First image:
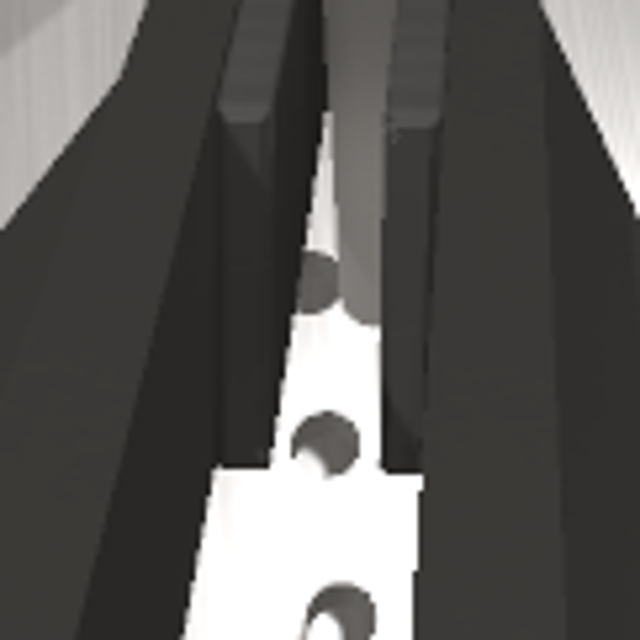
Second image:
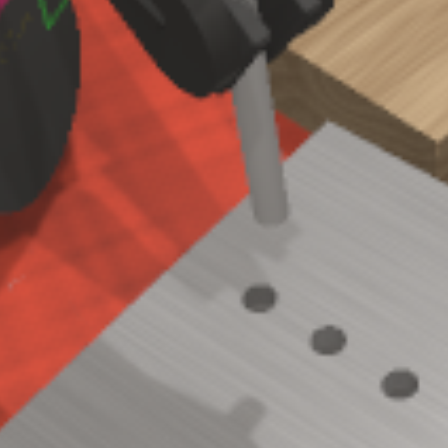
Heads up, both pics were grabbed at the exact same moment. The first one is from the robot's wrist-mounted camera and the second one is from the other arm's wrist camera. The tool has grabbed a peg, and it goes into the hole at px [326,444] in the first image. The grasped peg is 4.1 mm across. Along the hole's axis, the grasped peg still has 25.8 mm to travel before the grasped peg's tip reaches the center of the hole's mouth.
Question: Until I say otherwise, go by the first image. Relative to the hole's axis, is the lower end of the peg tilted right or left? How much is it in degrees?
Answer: 0°

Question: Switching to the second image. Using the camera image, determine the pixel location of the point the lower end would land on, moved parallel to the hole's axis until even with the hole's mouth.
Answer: (296, 349)

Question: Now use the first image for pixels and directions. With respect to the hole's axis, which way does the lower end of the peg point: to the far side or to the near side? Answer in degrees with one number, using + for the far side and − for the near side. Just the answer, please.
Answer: 0

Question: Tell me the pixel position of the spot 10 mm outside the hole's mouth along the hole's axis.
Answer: (321, 379)

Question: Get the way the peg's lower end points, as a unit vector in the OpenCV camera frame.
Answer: [-0.04, 0.58, 0.81]

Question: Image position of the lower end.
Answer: (375, 293)

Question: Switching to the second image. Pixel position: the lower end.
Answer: (271, 212)

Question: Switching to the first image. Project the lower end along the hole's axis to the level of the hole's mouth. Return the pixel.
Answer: (381, 473)

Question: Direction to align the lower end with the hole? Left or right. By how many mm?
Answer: left, 3.5 mm

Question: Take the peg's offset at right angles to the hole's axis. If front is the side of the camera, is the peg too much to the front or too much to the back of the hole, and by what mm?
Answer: Too much to the front, 2.2 mm.

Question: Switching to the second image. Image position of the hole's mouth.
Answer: (328, 340)

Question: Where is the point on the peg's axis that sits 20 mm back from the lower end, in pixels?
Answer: (250, 86)
